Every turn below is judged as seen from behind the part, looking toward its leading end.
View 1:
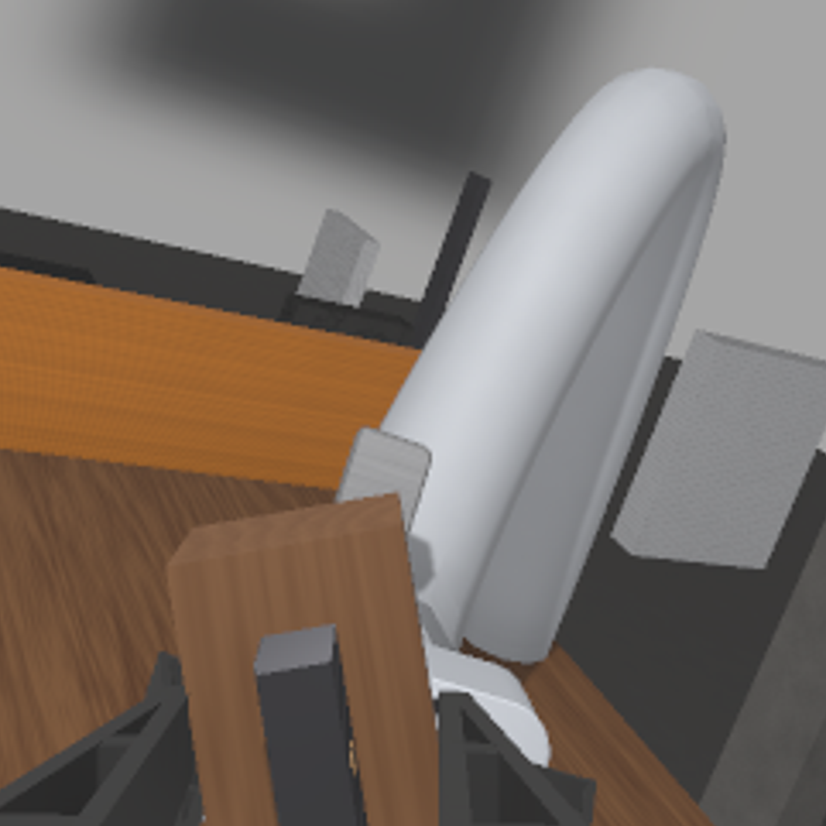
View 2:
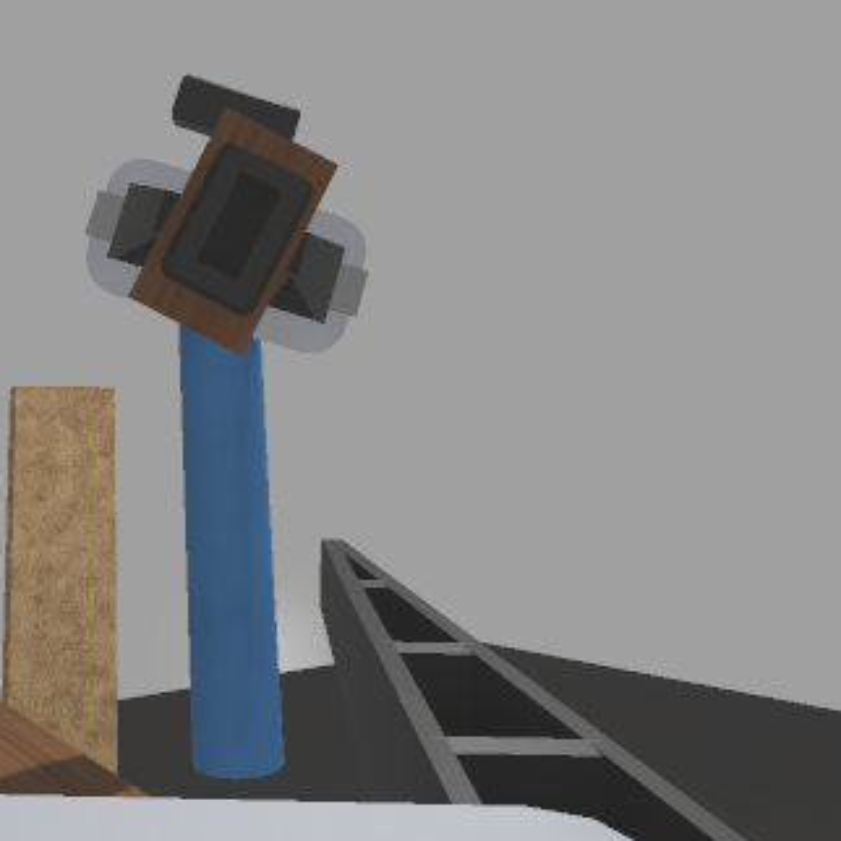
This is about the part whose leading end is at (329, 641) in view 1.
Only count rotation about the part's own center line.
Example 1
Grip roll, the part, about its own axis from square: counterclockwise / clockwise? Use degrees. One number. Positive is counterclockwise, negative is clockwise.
10
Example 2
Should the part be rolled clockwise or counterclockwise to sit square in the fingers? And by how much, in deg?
Clockwise, 10°
